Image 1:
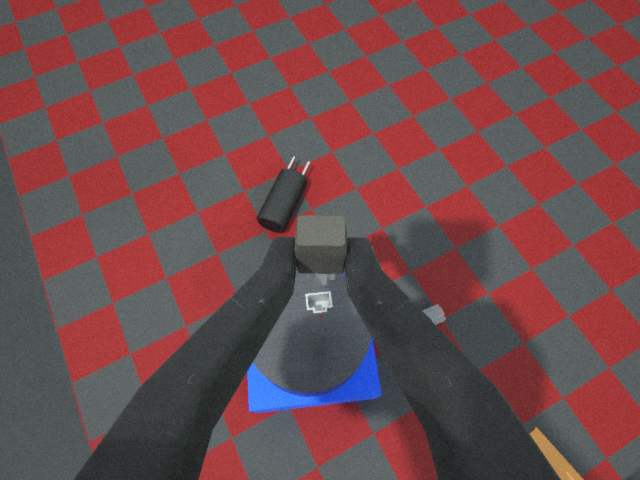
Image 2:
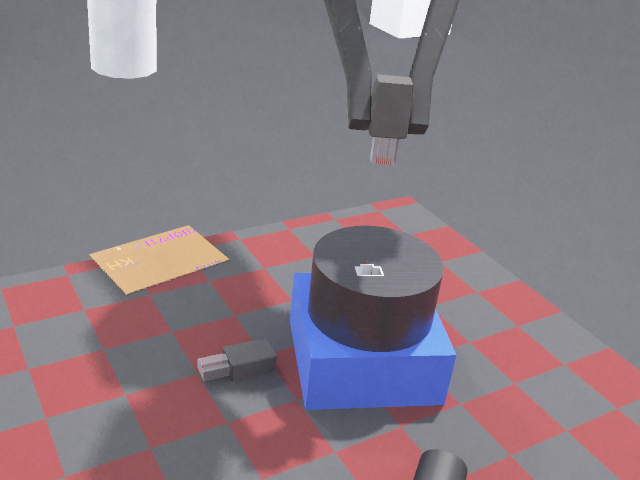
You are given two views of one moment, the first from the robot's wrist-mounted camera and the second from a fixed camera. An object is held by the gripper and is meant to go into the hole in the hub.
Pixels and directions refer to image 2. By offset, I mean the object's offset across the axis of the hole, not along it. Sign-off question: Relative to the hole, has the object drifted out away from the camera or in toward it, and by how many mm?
Out away from the camera, 4.6 mm
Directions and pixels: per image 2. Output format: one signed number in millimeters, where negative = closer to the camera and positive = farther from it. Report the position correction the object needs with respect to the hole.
-4.6
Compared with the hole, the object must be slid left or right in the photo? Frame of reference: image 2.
Right
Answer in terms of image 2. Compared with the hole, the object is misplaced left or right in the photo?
Left
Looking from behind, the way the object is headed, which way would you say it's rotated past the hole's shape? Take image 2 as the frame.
Clockwise.
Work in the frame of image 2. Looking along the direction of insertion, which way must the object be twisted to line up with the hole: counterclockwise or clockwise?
counterclockwise
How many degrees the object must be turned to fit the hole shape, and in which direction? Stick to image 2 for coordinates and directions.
7° counterclockwise
